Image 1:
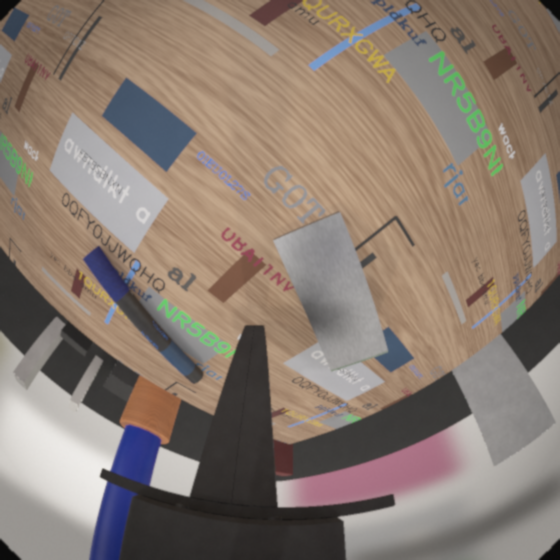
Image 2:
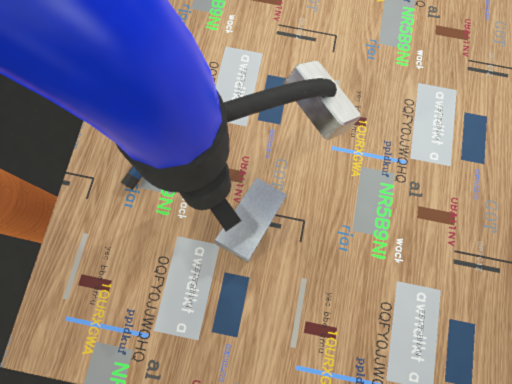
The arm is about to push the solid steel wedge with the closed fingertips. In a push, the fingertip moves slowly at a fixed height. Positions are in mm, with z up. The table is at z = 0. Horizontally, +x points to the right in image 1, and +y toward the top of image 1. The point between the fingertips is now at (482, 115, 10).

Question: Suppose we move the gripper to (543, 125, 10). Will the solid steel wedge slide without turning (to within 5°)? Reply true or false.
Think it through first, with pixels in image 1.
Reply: The push goes from (255, 329) to (346, 319).
In image 1, it goes mostly right.
The center of mass is at (341, 309).
The push's line passes below the center of mass.
Pushing right, below the center of mass, turns it counterclockwise.
Answer: false
